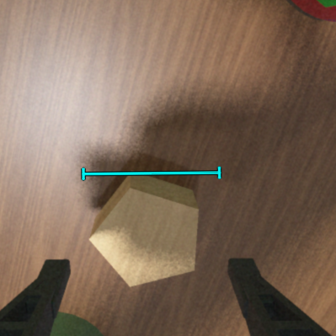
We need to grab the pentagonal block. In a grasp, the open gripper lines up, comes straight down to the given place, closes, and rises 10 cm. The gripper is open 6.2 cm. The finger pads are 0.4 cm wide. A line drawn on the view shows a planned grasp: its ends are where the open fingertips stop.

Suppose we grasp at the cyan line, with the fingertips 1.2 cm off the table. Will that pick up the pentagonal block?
No
